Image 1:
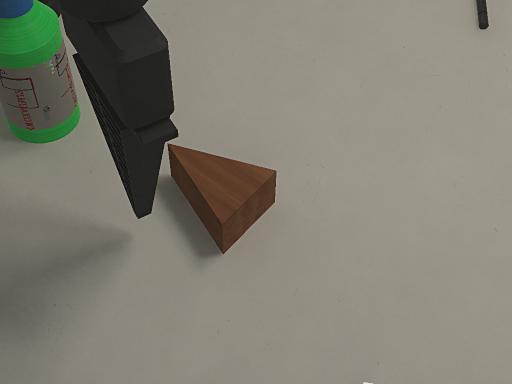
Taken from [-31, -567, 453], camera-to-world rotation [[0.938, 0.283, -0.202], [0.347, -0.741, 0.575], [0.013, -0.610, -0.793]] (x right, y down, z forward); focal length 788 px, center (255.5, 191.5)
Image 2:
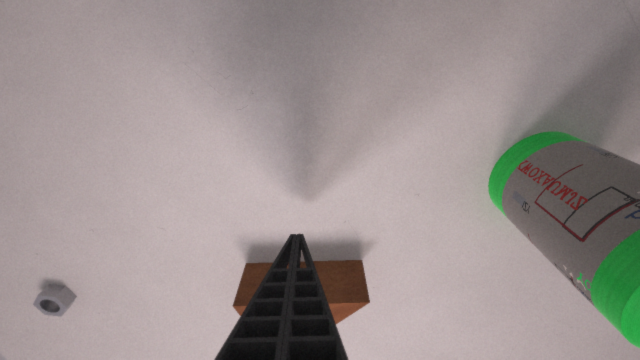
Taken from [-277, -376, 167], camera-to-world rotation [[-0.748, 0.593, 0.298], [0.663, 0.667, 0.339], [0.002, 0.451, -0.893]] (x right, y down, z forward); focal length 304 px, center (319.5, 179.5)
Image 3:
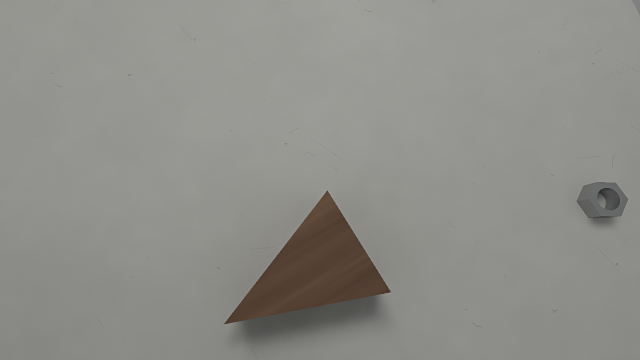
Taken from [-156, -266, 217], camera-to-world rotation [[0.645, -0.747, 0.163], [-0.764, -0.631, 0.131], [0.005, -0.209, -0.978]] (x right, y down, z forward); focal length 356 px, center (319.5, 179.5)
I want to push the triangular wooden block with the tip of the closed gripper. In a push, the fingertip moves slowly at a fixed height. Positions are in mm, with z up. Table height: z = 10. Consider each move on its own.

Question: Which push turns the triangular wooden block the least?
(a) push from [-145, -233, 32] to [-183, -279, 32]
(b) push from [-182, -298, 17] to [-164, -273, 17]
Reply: (b)

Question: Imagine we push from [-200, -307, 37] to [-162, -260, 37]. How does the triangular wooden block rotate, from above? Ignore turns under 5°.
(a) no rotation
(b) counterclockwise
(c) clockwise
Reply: c

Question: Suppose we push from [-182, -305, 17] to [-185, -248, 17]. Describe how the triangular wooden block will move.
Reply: It slides, and turns clockwise by about 35° (seen from above).

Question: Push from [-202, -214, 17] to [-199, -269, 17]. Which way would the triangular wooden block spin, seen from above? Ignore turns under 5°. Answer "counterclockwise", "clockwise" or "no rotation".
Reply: counterclockwise

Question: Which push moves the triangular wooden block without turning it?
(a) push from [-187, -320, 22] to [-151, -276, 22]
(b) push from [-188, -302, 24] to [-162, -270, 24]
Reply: (b)

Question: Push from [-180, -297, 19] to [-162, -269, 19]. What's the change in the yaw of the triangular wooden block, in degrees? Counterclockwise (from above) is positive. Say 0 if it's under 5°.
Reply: 0

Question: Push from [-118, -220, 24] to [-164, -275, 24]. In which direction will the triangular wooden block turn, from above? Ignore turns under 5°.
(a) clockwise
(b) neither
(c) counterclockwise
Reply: a

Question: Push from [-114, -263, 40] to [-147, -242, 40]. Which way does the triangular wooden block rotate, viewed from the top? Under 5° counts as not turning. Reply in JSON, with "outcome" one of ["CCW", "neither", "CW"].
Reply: {"outcome": "CCW"}
